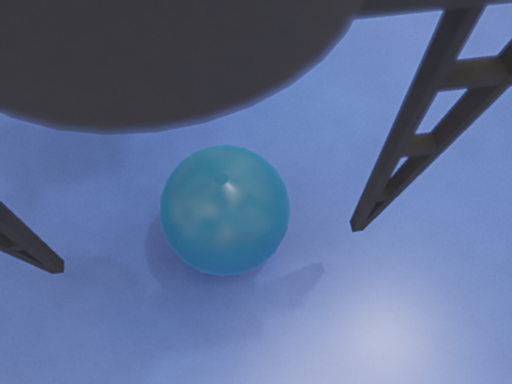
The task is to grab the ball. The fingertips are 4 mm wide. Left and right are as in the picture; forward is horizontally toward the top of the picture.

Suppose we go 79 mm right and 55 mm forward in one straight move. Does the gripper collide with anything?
Yes
